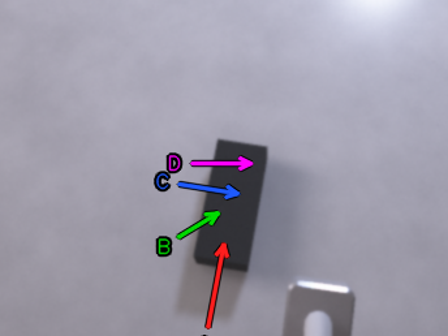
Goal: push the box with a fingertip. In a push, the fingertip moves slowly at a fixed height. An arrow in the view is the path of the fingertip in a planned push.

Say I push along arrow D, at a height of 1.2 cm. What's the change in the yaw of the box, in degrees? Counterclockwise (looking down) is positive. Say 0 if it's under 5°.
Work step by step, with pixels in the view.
The push goes from [192, 163] to [250, 163].
In the view, it goes mostly right.
The center of mass is at [232, 204].
The push's line passes above the center of mass.
Pushing right, above the center of mass, turns it clockwise.
Answer: -41
